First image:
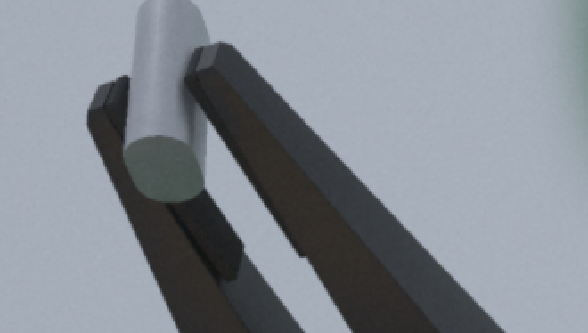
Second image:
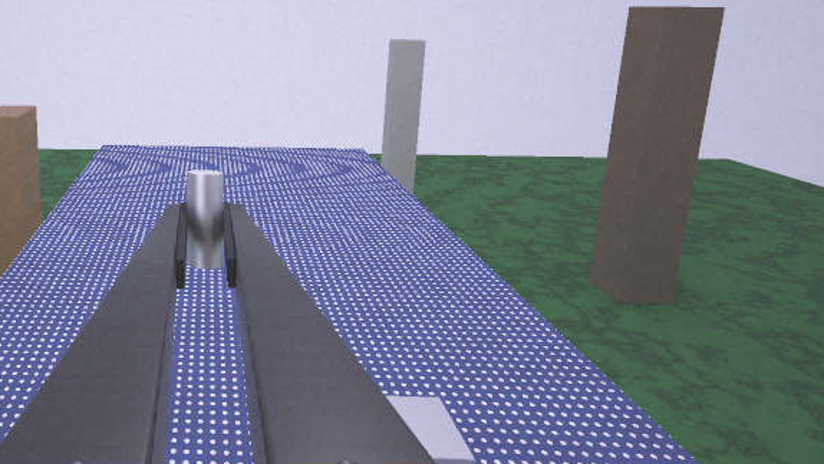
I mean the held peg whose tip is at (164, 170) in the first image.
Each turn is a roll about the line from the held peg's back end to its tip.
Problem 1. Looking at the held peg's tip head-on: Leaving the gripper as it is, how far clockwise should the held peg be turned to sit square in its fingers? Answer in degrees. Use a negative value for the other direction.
-17

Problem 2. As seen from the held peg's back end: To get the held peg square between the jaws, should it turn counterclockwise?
no

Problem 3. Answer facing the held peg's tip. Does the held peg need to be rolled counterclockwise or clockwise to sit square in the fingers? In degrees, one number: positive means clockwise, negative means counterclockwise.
-17

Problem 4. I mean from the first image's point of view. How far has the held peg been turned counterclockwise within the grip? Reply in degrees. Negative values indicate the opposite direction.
-17
